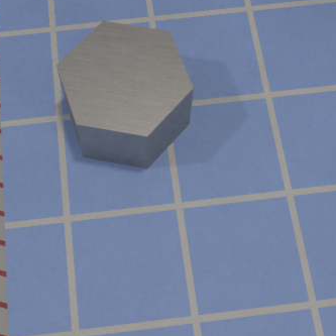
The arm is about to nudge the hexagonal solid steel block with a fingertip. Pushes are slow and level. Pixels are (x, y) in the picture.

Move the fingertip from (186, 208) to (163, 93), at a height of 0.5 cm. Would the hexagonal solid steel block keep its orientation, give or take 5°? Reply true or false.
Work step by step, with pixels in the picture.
In the picture, it goes mostly up.
The center of mass is at (125, 95). Projected to the push's height, it's at (126, 109).
The push's line passes right of the center of mass.
Pushing up, right of the center of mass, turns it counterclockwise.
Answer: false
